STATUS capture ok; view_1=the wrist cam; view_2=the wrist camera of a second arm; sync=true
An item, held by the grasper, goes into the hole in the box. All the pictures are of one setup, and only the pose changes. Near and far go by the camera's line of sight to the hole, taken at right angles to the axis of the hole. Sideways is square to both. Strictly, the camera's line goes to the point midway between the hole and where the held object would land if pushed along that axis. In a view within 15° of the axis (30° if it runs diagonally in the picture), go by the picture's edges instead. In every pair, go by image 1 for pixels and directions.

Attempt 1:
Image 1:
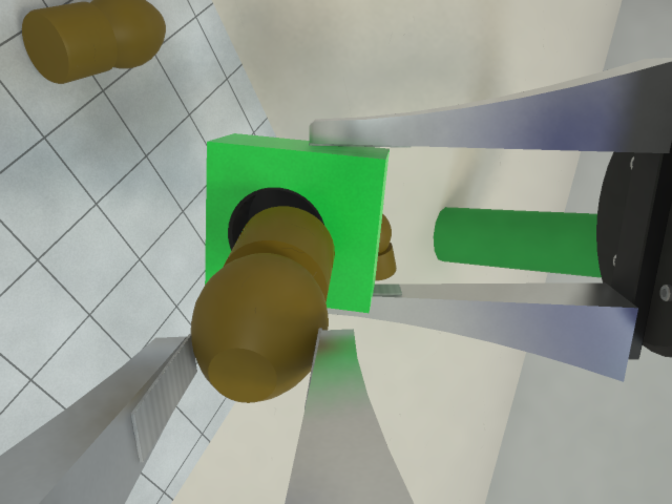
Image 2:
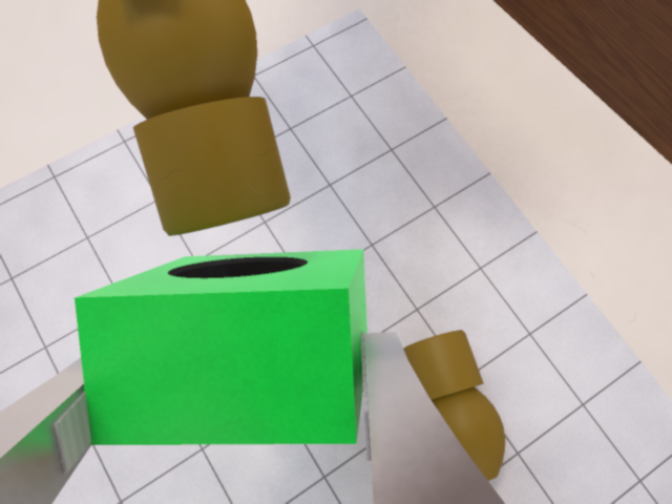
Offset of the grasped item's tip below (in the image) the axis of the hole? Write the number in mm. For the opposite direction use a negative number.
0.1
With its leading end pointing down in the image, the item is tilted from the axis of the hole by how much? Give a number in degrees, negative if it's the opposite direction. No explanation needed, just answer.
-11
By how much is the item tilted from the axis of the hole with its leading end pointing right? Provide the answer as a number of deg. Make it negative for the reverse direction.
-2
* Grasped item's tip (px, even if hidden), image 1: [287, 248]

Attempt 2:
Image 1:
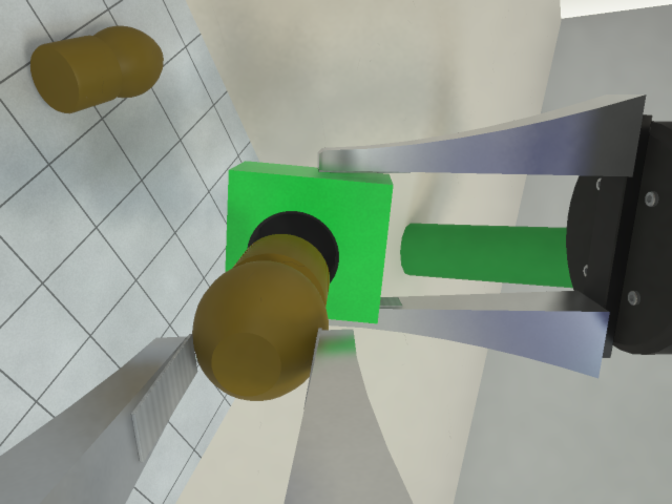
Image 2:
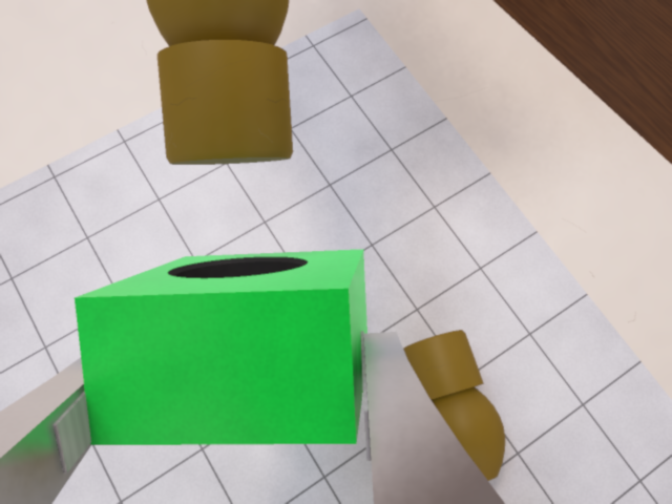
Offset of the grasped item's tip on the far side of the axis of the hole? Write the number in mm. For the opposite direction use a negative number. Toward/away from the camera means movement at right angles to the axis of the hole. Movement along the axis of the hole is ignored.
0.0
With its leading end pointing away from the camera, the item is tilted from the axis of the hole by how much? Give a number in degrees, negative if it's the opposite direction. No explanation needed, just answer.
0
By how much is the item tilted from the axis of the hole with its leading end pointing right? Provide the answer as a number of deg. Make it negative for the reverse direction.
0
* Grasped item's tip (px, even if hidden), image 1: [283, 278]

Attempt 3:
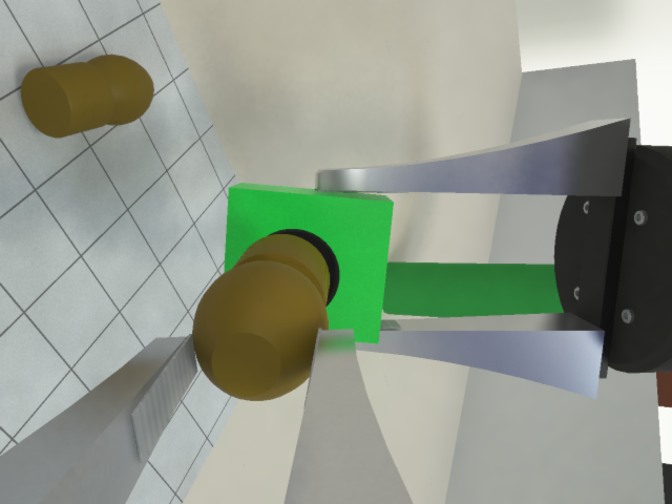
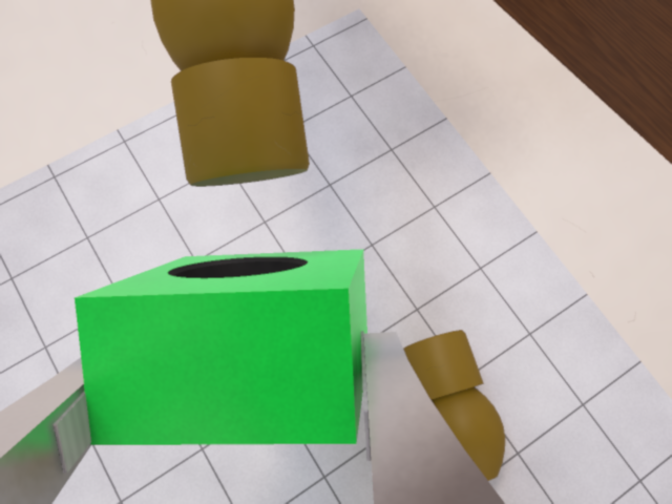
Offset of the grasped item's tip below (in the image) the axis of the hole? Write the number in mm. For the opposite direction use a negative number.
-3.3
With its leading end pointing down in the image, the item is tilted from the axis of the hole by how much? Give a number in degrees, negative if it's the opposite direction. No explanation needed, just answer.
-5
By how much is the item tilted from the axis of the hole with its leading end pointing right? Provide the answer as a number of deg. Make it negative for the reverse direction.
3
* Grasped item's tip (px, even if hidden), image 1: [283, 278]

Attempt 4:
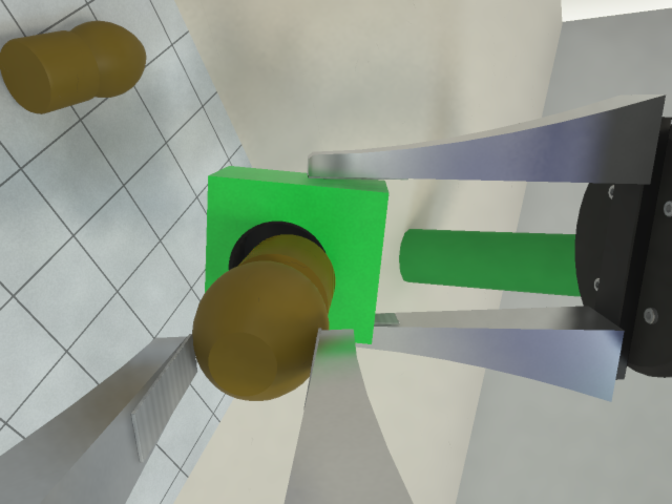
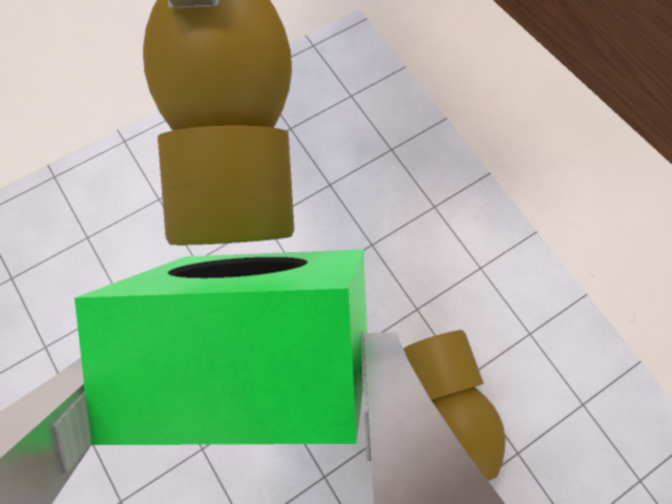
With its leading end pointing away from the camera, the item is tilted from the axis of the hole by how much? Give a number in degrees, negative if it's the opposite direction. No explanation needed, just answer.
-1
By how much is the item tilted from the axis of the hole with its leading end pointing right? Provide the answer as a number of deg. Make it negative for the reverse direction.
2
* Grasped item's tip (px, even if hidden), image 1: [289, 278]

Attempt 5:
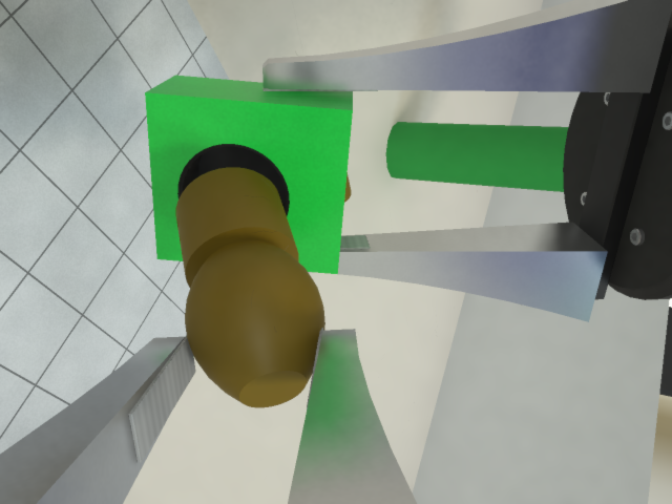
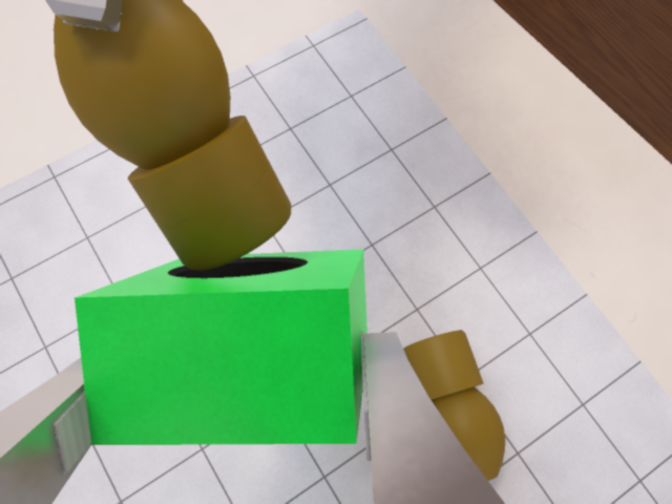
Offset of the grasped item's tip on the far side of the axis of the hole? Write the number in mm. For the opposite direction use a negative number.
-0.4
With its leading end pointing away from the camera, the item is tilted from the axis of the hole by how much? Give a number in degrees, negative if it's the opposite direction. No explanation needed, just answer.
-10
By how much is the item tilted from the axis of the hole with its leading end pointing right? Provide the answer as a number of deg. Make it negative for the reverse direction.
-27
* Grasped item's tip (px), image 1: [228, 206]
